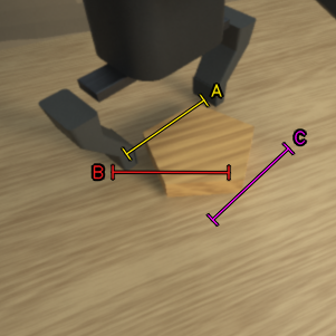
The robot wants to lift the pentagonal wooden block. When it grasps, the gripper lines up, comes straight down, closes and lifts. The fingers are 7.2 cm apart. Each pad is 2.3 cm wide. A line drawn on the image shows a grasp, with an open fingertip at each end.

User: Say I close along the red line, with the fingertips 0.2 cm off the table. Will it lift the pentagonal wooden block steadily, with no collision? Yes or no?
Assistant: No
